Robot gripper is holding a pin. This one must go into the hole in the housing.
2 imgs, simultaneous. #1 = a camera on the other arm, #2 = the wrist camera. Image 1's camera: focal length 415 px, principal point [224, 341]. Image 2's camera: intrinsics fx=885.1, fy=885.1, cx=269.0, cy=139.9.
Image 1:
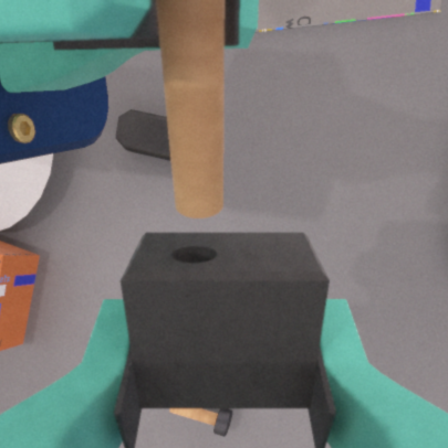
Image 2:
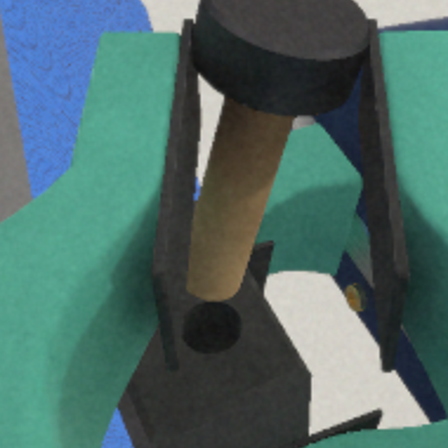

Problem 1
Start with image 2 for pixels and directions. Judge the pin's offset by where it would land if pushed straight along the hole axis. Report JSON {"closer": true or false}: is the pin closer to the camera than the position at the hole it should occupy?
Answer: {"closer": false}

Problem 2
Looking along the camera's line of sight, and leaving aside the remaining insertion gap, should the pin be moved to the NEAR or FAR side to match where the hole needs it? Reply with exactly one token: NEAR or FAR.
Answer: NEAR

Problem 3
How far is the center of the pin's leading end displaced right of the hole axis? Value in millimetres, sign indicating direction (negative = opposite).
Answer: +0.3

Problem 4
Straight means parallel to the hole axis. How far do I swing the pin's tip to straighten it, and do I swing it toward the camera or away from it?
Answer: 6°, away from the camera

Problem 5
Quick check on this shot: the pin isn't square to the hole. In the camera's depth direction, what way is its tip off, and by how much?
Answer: Toward the camera, 6°
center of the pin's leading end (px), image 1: [199, 204]
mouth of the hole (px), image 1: [194, 254]
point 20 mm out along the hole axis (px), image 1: [188, 104]
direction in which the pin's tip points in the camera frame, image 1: [-0.01, 0.65, 0.76]
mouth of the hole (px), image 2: [211, 326]
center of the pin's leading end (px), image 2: [209, 276]
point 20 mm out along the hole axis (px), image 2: [200, 210]
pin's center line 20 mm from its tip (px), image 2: [252, 131]
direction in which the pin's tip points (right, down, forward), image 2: [-0.24, 0.78, 0.58]
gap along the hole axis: 7.6 mm
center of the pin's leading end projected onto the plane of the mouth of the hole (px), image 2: [213, 317]
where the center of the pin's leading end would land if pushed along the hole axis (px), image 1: [201, 255]

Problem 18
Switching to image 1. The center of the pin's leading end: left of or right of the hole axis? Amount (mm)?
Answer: 1.0 mm right
